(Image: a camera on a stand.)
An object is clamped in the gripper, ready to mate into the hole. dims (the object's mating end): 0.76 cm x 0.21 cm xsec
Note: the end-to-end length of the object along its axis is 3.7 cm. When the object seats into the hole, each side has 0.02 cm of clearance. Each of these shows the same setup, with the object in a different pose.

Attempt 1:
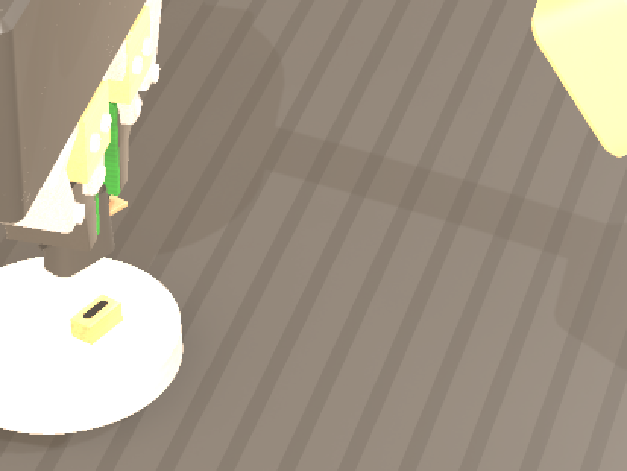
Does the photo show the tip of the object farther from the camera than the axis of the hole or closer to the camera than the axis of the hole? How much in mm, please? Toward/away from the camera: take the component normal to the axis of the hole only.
3 mm farther

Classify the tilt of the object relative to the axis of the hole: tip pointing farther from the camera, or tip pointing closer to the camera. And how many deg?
2° closer
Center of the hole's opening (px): (95, 309)
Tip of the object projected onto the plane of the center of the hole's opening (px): (83, 304)
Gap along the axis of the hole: 8 mm

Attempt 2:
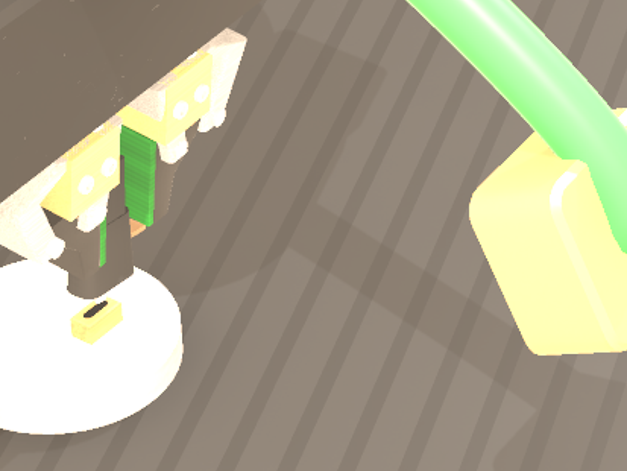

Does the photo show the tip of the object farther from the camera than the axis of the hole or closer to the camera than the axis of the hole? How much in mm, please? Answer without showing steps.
1 mm closer

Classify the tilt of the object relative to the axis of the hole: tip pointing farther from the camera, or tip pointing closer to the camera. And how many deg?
6° closer
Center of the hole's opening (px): (95, 309)
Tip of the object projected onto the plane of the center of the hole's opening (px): (102, 312)
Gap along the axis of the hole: 4 mm

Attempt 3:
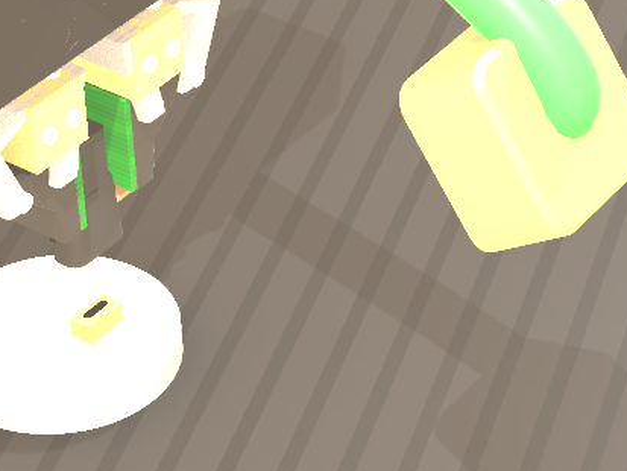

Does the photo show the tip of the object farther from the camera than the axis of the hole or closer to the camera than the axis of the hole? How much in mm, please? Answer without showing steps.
0 mm

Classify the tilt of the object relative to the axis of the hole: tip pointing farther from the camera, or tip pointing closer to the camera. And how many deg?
0°
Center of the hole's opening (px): (95, 309)
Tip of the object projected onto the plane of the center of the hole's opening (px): (95, 309)
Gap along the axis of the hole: 13 mm
